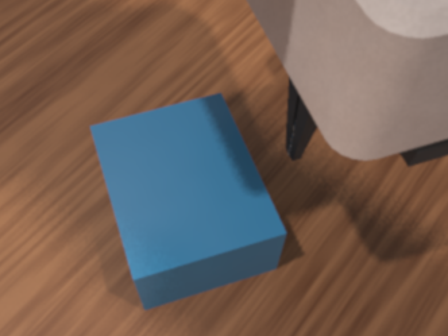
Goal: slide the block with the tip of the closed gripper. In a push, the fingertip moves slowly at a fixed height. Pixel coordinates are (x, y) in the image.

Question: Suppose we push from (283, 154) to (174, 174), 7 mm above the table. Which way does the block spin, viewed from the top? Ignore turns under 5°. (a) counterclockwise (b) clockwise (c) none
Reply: a
